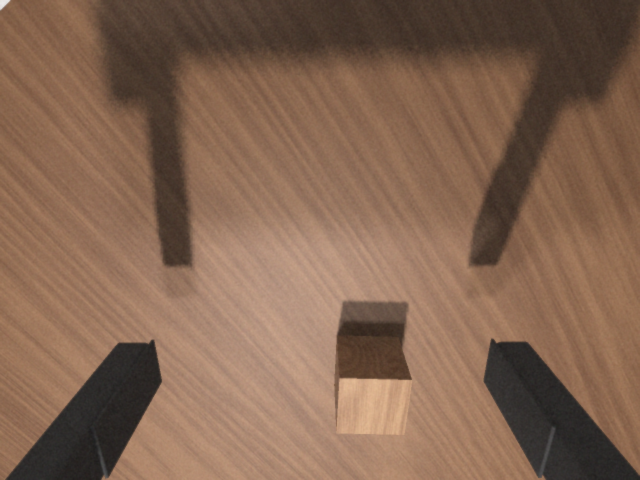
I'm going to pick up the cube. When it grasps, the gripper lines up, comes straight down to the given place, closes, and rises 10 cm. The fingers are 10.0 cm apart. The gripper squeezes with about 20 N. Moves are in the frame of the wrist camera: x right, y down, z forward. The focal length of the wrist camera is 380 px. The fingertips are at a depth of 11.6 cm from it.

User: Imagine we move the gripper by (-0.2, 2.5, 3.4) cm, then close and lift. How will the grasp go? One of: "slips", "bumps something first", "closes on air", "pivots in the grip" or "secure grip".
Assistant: secure grip
